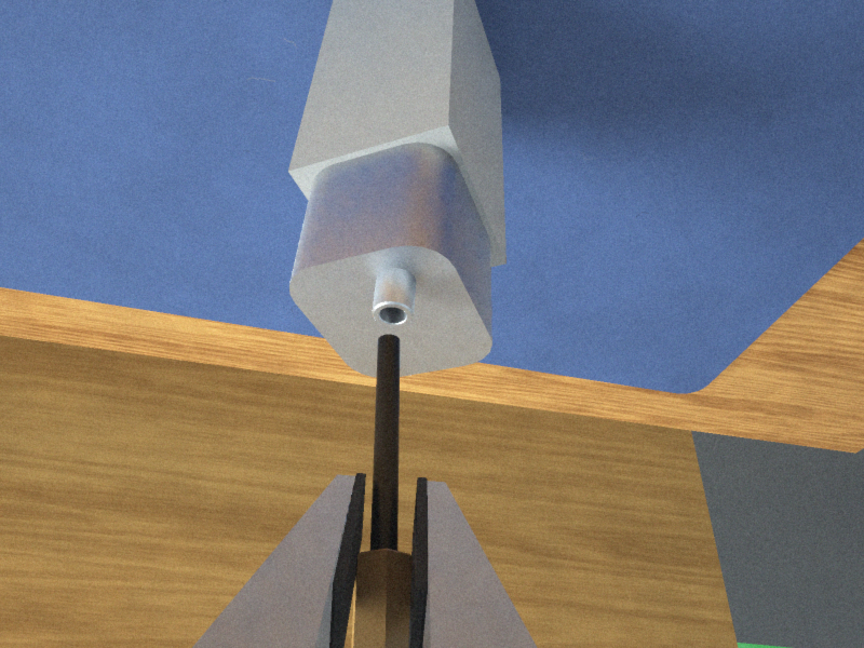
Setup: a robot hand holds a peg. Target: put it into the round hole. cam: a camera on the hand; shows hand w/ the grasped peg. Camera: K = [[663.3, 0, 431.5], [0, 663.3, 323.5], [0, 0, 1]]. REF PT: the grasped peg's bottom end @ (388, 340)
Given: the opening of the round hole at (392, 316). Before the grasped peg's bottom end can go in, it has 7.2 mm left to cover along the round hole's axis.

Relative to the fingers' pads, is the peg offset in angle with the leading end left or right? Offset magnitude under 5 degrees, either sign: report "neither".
neither

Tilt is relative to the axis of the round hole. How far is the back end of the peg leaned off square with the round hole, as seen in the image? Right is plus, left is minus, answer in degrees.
4°

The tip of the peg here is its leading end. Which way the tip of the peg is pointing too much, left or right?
It points too much to the left.
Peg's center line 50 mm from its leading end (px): (383, 563)
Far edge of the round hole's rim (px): (392, 323)
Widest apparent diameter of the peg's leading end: 22 px
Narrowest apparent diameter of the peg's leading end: 13 px
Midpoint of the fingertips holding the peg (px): (389, 507)
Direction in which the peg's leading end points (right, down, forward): [-0.02, -0.80, 0.61]
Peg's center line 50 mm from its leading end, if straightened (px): (366, 564)
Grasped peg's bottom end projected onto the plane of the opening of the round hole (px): (391, 315)
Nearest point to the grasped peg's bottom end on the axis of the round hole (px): (390, 340)
